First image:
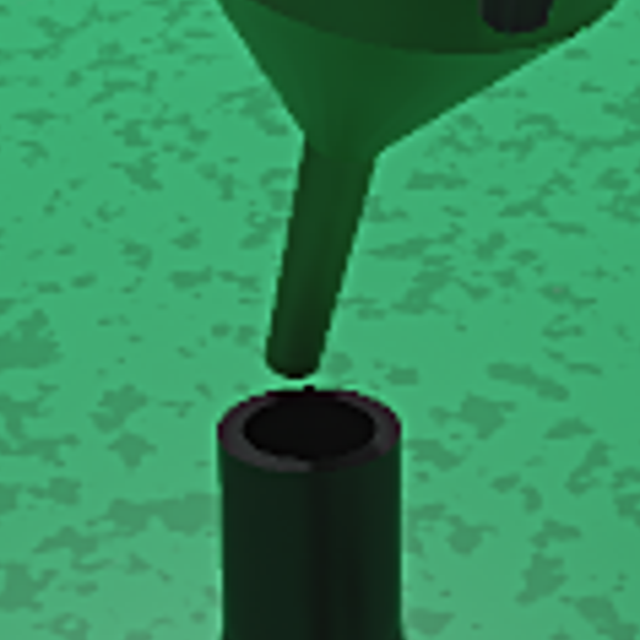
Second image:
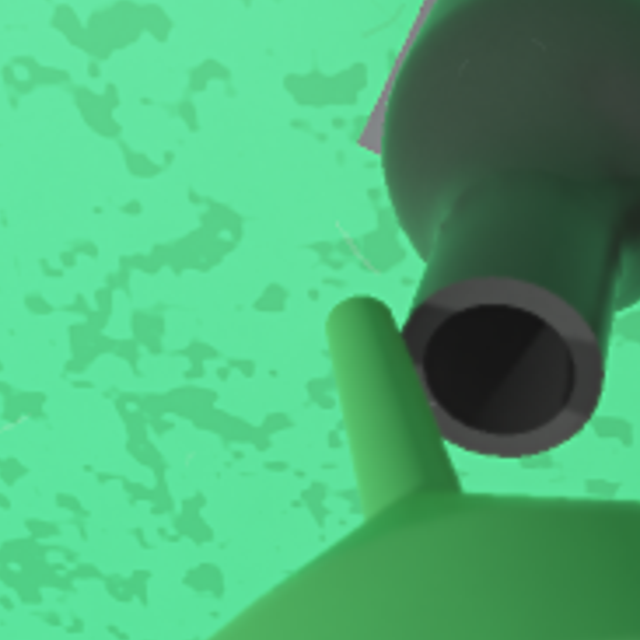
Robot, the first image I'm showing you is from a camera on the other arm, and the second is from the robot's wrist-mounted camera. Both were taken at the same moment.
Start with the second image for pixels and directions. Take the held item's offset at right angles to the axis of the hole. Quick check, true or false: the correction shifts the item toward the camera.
False

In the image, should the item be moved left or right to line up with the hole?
Right

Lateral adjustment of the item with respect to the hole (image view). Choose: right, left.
Right

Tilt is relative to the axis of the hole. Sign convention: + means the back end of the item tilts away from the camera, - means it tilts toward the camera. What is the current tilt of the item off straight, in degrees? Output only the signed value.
-7

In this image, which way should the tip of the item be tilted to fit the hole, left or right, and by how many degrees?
Right, 19 degrees
